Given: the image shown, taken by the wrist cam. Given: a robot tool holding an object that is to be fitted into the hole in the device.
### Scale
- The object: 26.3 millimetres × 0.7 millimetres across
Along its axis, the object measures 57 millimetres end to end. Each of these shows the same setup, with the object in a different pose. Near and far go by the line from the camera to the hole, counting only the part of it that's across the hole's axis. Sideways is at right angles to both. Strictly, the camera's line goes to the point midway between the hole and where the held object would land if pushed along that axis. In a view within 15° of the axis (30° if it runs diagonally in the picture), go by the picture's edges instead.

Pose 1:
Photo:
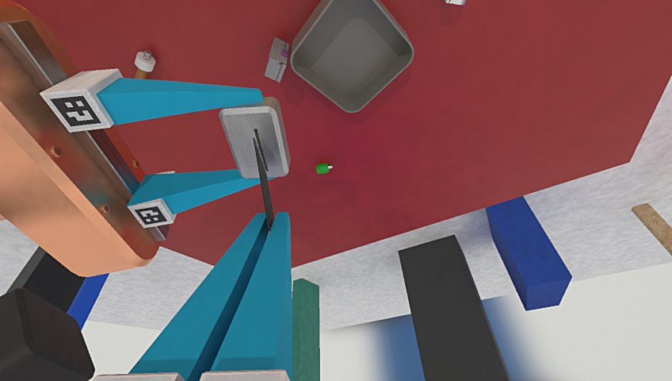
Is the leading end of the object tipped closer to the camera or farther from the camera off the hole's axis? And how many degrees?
closer, 7°
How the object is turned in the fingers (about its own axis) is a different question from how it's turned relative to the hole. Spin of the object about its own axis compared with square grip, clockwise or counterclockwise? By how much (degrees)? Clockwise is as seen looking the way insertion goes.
clockwise, 3°
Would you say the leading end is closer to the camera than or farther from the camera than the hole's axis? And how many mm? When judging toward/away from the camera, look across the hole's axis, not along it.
closer, 2 mm
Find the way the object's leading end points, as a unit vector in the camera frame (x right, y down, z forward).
[-0.30, -0.78, 0.55]

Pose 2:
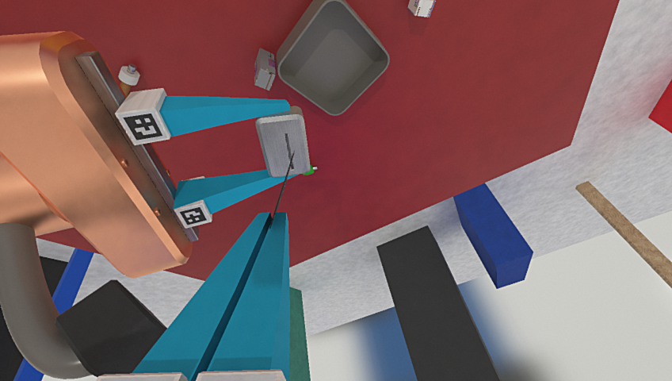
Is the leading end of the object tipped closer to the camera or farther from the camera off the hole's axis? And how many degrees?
farther, 3°
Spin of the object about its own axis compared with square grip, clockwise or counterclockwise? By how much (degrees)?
clockwise, 22°
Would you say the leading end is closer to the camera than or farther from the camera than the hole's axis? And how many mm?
closer, 2 mm
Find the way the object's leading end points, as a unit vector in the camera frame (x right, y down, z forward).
[-0.01, -0.59, 0.81]
